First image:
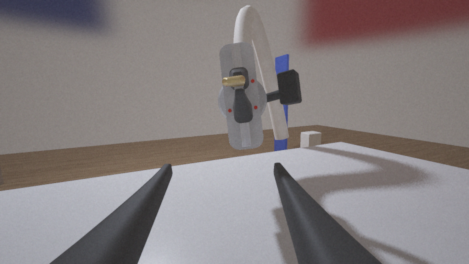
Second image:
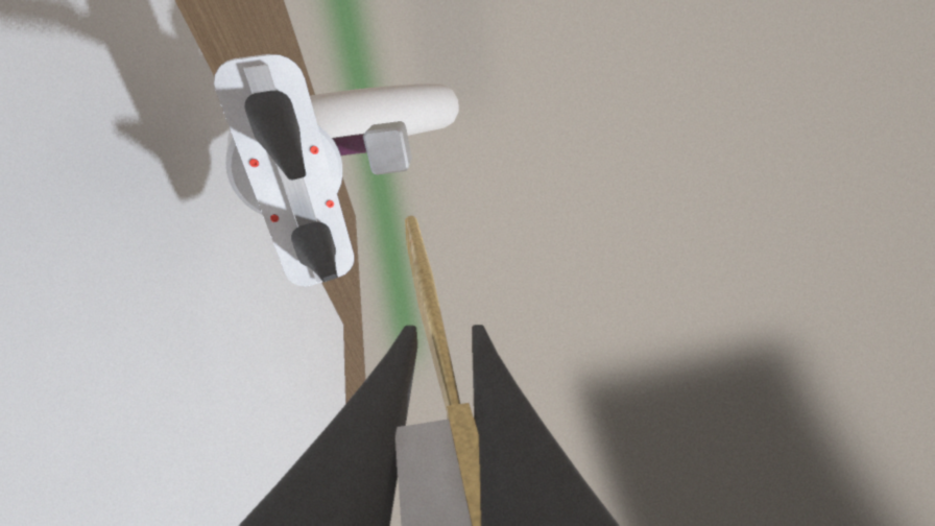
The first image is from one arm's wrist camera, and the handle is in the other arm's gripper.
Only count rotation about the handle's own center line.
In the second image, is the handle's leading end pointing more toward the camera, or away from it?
Away
